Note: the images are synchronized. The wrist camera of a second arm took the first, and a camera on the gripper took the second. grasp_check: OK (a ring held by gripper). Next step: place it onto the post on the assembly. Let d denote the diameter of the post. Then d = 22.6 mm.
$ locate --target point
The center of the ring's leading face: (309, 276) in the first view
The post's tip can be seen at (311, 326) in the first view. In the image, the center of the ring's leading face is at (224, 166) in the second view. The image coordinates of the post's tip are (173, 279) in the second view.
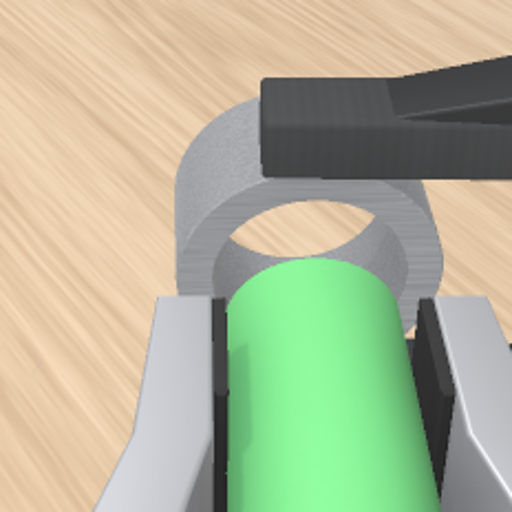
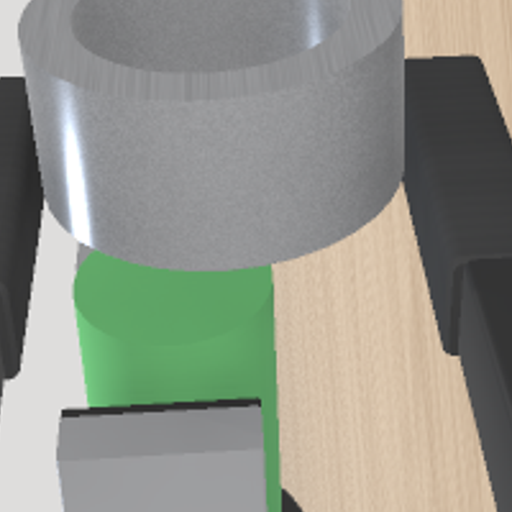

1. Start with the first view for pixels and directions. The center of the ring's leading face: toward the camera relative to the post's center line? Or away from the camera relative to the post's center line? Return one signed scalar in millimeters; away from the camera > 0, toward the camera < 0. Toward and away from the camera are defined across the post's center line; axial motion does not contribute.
6.6
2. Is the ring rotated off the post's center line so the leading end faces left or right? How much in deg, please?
2 deg right
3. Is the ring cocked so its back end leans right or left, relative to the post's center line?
Left
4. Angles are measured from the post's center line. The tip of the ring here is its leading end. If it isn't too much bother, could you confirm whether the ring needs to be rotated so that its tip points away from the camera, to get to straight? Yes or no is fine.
No
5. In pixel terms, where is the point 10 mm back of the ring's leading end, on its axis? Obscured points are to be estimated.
(302, 228)
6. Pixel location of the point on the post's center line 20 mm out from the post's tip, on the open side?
(299, 221)
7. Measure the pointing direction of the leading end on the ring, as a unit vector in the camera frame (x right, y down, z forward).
[0.03, 0.48, -0.88]
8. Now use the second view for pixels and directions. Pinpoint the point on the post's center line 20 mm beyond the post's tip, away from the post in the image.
(160, 129)
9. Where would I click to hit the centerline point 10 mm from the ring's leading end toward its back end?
(217, 83)
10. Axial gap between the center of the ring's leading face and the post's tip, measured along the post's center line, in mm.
15.9 mm
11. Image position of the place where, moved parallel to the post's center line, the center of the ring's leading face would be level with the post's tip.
(230, 284)
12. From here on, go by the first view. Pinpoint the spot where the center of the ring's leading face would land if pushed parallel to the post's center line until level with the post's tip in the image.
(320, 363)
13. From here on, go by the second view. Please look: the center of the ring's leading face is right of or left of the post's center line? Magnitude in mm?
6.5 mm right
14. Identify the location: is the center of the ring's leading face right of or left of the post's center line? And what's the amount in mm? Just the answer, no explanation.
6.5 mm right
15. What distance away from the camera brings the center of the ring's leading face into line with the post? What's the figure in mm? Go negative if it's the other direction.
1.6
